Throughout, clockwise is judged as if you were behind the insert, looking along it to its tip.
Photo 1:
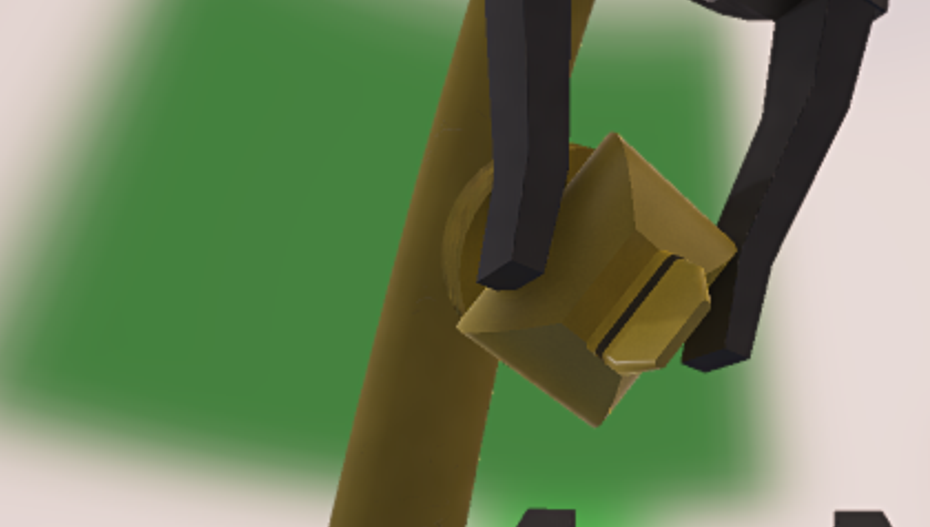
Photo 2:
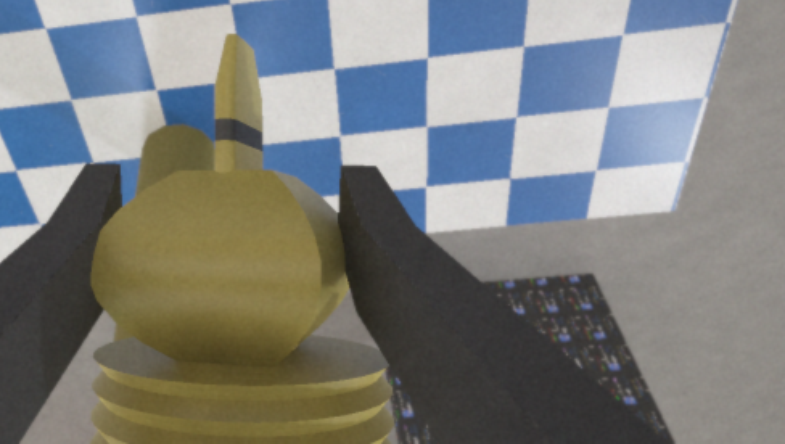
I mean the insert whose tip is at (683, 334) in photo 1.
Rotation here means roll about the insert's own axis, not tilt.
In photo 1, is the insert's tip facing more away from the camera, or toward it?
Toward
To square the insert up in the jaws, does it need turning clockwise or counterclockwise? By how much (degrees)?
Clockwise, 15.4 degrees
